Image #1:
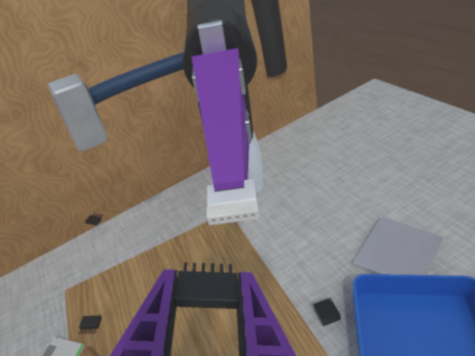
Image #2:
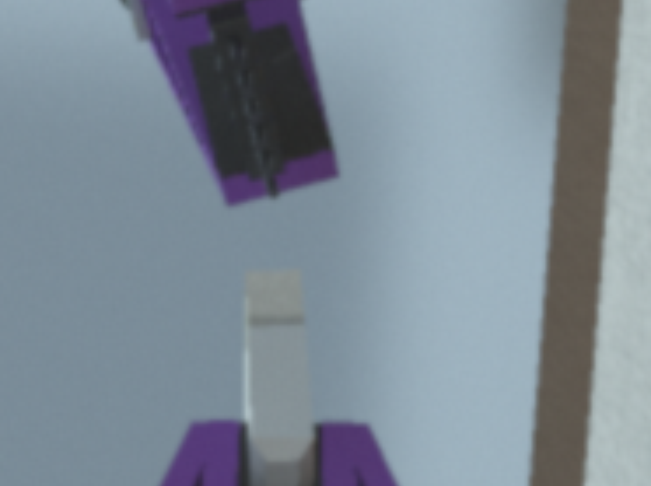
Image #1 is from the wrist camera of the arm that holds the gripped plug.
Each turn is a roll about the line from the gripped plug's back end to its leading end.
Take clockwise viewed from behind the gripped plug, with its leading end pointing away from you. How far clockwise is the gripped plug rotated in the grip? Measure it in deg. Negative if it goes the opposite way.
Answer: 0.0
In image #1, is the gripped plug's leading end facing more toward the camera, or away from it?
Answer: Away
